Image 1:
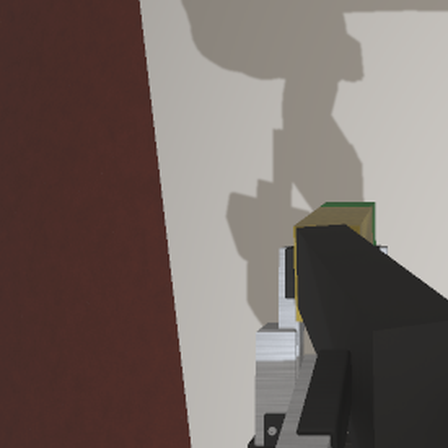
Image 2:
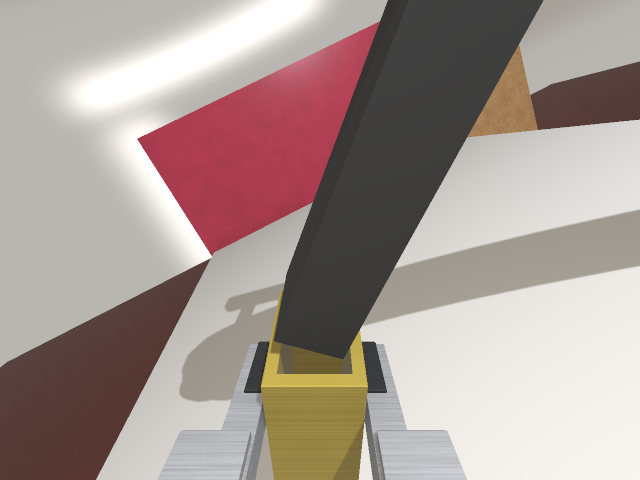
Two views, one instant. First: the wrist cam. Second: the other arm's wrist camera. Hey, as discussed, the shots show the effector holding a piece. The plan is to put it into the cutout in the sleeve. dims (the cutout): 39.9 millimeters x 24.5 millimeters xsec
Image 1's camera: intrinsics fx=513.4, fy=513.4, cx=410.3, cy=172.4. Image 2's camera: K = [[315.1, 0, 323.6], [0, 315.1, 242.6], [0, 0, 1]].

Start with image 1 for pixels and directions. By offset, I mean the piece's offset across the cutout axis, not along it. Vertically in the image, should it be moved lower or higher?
Lower
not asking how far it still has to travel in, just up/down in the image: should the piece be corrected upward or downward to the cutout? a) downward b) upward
a
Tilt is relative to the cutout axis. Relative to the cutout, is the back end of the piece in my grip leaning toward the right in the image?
Yes
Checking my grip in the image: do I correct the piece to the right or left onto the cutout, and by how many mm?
Right, 2.0 mm
